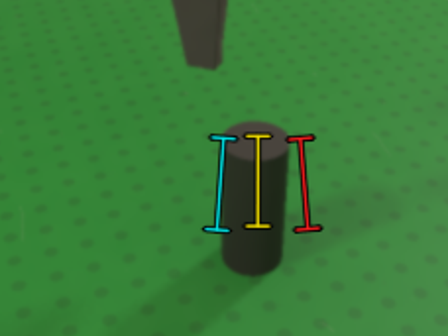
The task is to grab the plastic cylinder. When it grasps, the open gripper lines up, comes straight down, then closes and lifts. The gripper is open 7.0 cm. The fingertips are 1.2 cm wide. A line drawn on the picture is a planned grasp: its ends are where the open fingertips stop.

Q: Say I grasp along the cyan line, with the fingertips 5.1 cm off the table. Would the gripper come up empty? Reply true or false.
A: true
